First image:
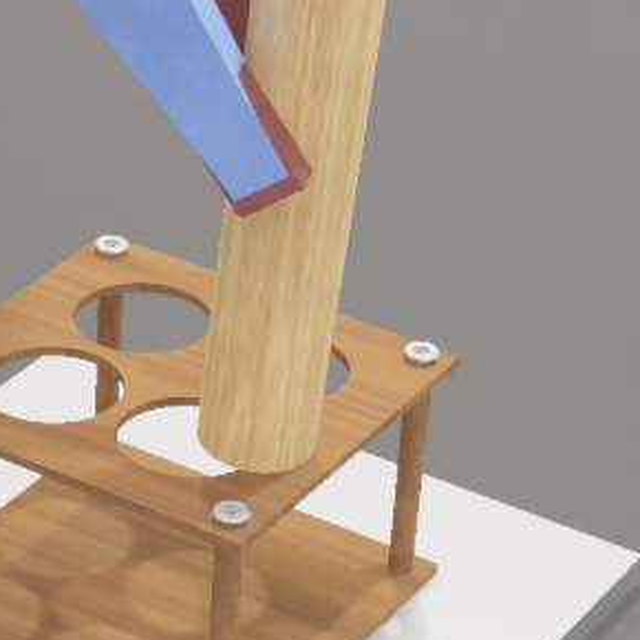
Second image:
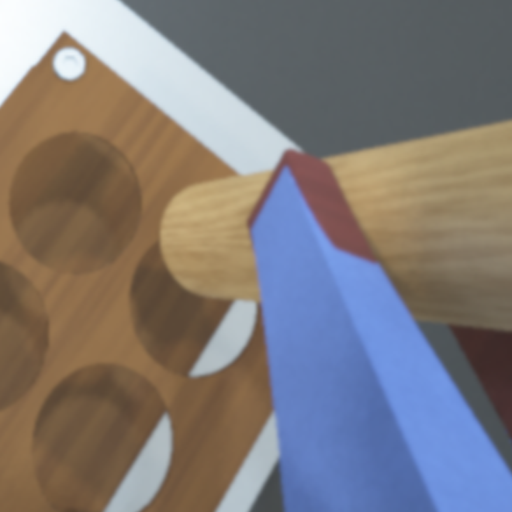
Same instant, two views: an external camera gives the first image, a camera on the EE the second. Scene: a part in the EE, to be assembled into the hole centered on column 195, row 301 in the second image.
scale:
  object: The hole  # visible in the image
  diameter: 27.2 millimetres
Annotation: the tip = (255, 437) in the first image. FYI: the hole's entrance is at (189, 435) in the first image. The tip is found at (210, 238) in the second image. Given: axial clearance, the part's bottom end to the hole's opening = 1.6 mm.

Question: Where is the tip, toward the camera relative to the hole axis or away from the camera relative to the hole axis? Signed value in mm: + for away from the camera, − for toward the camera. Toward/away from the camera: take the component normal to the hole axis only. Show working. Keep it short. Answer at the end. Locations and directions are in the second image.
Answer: The second image: tip at (210, 238), hole at (195, 301)
The first image: tip at (255, 437), hole at (189, 435)
Let g be the gap along the axis, d the offset away from the second image's camera, and s the offset downward in the second image
s ≈ -12.1 mm
In the second image it looks 0.0 mm out along the axis: 0.33 g + 0.94 d + 0.09 s = 0.0
In the first image it looks 0.4 mm out along the axis: 0.84 g - 0.53 d + 0.05 s = 0.4
Solving: g = 1.6 mm, d = 0.6 mm
Final answer: 0.6
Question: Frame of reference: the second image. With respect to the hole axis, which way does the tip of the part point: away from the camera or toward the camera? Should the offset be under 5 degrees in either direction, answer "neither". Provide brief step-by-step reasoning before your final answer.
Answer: Tip at (210, 238)
50 mm back along its center line: (345, 232)
If it were straight, that would be at (325, 252)
The difference has a component of 17.9 px away from the camera
At about 6.51 px/mm, that's 17.9 / 6.51 = 2.7 mm
Its tail end leans asin(2.7 / 50) = 3° that way, so its tip points toward the camera
Final answer: neither
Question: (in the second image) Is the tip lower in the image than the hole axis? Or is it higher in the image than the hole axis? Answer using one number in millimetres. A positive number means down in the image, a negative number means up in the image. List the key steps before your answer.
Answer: Tip at (210, 238), hole at (195, 301)
Gap along the axis ≈ 1.6 mm
Pushed straight in, it lands at (207, 238)
Its miss has a component of 64.0 px up in the image
Scale that way ≈ 5.31 px/mm
Offset = 64.0 / 5.31 = 12.1 mm
Final answer: -12.1
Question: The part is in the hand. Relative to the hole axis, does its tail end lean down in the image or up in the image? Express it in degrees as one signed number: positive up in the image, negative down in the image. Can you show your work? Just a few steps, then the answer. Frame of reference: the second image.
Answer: Tip at (210, 238)
50 mm back along its center line: (345, 232)
If it were straight, that would be at (325, 252)
The difference has a component of 23.8 px up in the image
At about 7.15 px/mm, that's 23.8 / 7.15 = 3.3 mm
Its tail end leans asin(3.3 / 50) = 4° that way, so its tip points down in the image
Final answer: 4
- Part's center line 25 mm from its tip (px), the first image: (272, 322)
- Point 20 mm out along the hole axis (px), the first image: (194, 341)
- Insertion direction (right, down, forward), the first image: [0.01, 0.84, 0.55]
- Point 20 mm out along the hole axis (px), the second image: (231, 313)
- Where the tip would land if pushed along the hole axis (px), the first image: (255, 444)
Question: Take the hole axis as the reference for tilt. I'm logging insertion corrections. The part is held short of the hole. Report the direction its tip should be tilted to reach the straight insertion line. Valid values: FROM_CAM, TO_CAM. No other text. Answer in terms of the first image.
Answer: TO_CAM
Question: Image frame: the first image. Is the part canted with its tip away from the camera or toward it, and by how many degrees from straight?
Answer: Tip away from the camera, 3°
